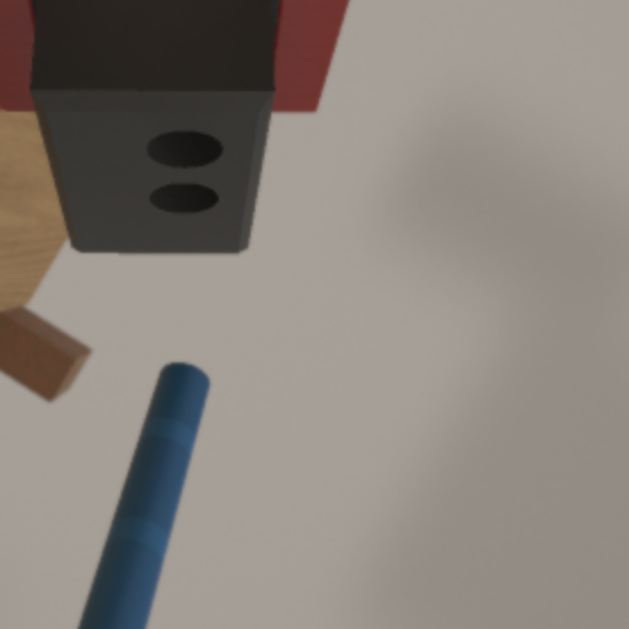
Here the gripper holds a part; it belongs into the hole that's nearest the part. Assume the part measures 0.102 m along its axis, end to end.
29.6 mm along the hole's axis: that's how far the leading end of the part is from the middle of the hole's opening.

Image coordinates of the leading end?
(184, 380)
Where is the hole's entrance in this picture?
(184, 198)
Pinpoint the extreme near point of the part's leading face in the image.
(187, 363)
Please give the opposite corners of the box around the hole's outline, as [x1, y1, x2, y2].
[149, 183, 218, 213]
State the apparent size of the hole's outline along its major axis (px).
69 px
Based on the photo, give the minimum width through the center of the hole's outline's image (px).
30 px
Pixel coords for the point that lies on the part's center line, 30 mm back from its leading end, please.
(130, 565)
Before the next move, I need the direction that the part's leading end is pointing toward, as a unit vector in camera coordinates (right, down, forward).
[0.22, -0.62, 0.75]
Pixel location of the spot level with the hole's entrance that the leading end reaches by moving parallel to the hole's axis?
(185, 198)
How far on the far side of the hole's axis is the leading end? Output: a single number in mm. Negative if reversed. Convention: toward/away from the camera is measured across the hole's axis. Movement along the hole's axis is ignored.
0
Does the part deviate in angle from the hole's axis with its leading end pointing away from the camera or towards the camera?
away
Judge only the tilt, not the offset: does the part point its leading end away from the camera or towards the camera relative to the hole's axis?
away
